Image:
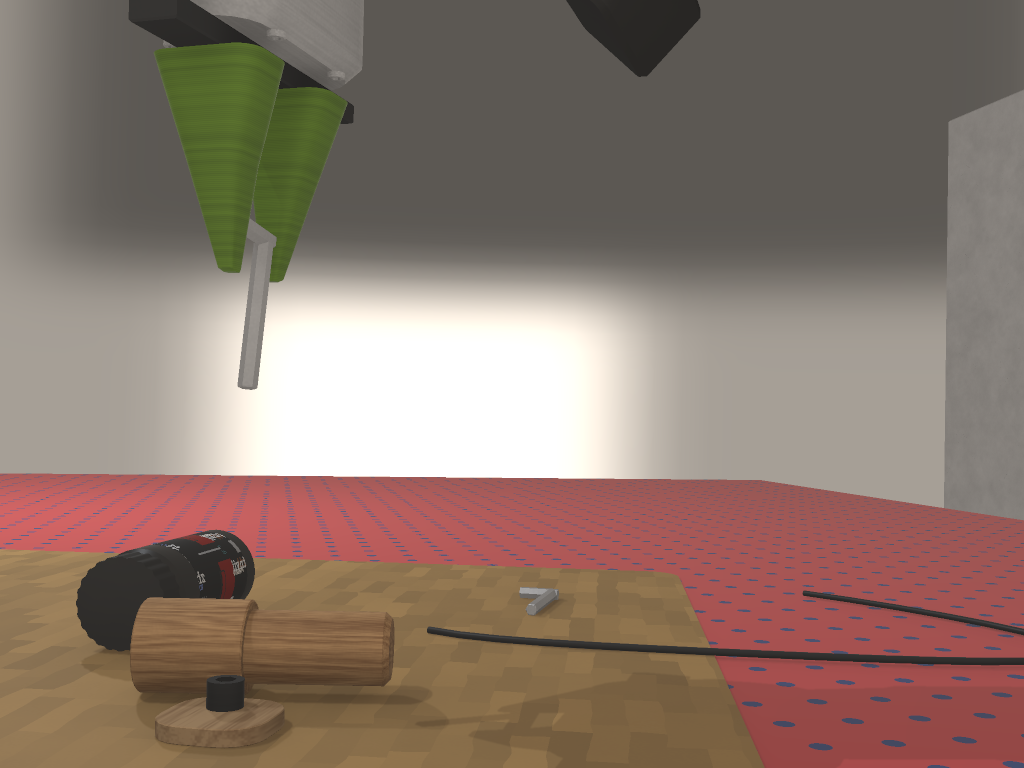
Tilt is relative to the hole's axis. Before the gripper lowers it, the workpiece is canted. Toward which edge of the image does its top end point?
Right
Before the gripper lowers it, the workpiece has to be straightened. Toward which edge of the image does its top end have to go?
Left
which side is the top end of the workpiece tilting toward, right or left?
right
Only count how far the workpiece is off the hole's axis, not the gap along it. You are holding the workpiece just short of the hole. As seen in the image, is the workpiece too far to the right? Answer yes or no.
Yes
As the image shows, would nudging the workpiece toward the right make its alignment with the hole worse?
Yes
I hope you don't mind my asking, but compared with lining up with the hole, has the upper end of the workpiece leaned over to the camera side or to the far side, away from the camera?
Far side
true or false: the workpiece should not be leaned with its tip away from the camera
false
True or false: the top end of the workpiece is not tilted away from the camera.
False
